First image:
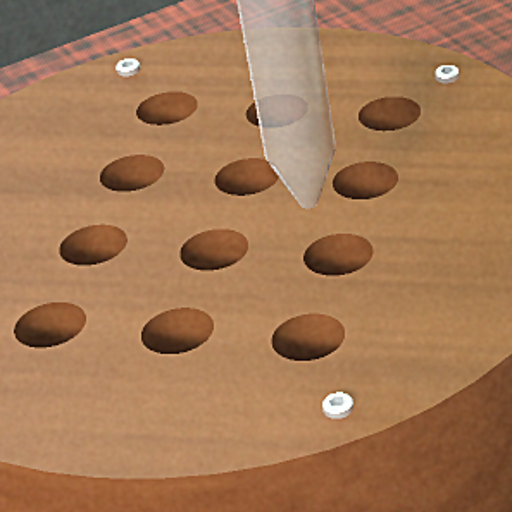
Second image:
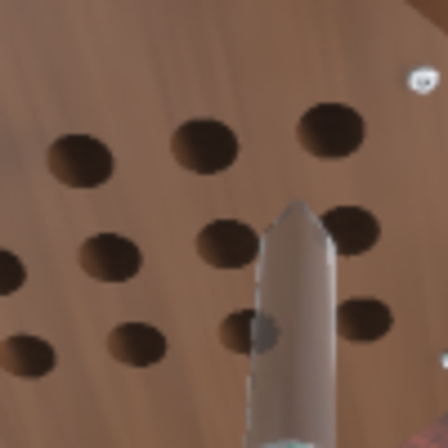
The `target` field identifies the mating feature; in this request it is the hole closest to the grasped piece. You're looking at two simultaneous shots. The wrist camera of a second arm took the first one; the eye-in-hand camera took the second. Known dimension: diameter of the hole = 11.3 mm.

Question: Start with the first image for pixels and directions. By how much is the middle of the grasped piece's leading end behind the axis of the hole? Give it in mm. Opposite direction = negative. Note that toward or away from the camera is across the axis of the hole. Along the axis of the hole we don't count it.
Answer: 4.0

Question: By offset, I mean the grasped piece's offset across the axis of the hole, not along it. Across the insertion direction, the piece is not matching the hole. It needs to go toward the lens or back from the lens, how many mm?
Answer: Toward the lens, 4.0 mm.
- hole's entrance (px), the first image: x=308, y=336
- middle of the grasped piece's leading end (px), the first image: x=309, y=203
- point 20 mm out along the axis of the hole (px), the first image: x=288, y=230
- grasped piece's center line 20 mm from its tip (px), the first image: x=289, y=83
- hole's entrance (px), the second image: x=331, y=131
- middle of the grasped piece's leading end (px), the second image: x=297, y=206
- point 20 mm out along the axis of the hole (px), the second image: x=333, y=207
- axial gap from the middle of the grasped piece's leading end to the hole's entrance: 21.4 mm
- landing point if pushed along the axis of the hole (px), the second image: x=299, y=124
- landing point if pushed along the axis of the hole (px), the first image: x=328, y=317

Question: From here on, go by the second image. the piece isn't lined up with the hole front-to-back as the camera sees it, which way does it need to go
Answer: back, away from the camera

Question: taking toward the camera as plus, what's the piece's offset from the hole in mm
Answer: +1.4 mm
